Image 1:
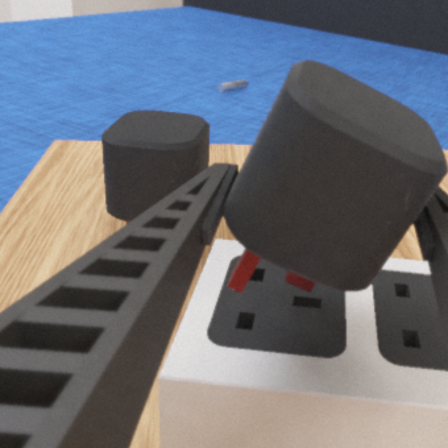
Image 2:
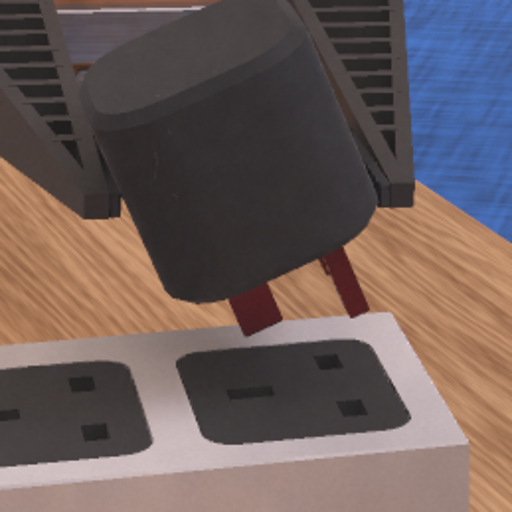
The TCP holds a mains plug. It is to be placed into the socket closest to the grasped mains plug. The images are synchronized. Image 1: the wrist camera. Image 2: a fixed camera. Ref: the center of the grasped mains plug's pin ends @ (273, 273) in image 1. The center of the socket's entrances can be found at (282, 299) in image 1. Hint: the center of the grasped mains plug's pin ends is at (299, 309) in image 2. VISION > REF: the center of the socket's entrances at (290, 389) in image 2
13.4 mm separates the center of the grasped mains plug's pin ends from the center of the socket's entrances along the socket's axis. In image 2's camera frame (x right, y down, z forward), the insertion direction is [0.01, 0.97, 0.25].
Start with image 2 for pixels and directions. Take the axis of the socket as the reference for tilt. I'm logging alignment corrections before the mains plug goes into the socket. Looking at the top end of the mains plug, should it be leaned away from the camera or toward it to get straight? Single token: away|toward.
away

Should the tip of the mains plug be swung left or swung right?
It should be swung left.

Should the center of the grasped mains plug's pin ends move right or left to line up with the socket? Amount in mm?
Left, 2 mm

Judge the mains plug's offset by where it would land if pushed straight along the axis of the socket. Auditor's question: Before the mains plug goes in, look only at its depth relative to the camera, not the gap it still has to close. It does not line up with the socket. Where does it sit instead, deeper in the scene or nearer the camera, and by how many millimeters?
Deeper in the scene, 6 mm

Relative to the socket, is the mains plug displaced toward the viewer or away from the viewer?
Away from the viewer
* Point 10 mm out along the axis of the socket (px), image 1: (285, 272)
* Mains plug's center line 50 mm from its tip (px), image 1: (359, 125)
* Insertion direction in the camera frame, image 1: [-0.10, 0.92, 0.39]
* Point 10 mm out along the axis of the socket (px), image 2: (289, 339)
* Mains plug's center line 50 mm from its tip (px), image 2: (198, 78)
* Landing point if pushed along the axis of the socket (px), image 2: (300, 375)
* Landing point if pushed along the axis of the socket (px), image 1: (270, 310)

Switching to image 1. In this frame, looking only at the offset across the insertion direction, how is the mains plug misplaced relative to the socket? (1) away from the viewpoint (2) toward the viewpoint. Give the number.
2

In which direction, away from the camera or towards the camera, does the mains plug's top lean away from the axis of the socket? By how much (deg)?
Towards, 1°
